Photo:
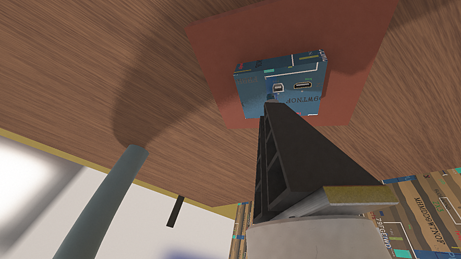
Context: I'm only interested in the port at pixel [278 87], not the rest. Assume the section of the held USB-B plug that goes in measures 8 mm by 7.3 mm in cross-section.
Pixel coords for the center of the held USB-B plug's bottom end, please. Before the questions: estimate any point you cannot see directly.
[270, 96]
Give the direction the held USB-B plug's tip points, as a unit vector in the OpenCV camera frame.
[0.07, -0.72, 0.69]
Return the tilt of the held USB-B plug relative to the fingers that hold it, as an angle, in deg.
8 degrees
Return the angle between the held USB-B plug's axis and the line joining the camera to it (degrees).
34 degrees
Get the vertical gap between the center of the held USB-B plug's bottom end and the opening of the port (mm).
6 mm
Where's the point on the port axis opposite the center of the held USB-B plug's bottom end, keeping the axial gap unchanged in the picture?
[277, 91]
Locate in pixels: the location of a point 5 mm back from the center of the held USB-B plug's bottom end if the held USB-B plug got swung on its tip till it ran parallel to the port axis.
[270, 99]
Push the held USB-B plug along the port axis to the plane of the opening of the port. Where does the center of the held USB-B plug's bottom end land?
[270, 92]
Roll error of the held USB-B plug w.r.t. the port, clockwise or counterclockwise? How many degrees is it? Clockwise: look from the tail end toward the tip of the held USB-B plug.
Hard to tell from this view: probably between 24 degrees clockwise and 10 degrees counterclockwise. A closer look or another angle would help.
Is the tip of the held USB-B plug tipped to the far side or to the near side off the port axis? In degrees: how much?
Hard to tell from this view: probably between 20 degrees to the near side and 11 degrees to the far side. I'd look again from closer, or from another side.
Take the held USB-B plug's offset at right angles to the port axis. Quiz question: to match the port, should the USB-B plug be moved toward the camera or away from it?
Toward it
